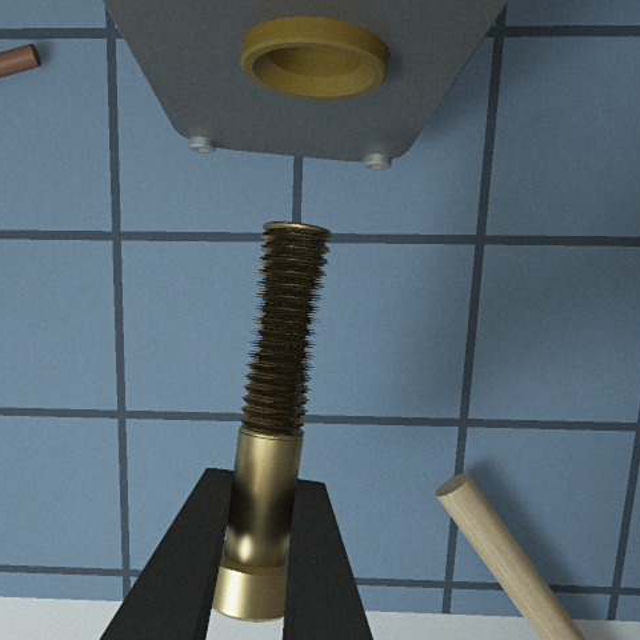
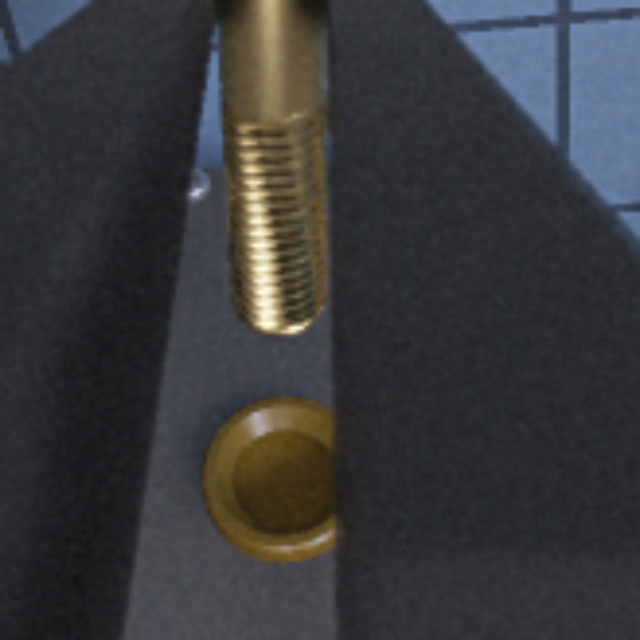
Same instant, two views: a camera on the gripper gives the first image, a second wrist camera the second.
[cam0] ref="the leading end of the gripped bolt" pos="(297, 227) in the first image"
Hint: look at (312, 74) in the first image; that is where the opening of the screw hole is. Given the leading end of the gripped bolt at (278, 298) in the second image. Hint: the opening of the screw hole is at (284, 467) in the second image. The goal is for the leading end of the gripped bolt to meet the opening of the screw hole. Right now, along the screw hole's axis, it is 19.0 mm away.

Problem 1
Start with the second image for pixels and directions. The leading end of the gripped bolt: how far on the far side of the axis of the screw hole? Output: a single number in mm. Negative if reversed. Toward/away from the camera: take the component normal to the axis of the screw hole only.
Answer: +10

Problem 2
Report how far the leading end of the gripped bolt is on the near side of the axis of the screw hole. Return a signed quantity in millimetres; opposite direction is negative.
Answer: -10

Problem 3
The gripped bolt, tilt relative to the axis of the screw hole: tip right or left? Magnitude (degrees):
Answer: Left, 1 deg
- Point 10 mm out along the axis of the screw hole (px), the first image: (304, 150)
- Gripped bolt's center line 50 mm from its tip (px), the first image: (260, 516)
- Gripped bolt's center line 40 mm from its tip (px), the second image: (272, 43)
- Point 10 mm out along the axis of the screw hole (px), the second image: (281, 418)
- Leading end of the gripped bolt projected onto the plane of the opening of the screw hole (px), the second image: (283, 394)
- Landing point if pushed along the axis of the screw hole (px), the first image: (312, 100)
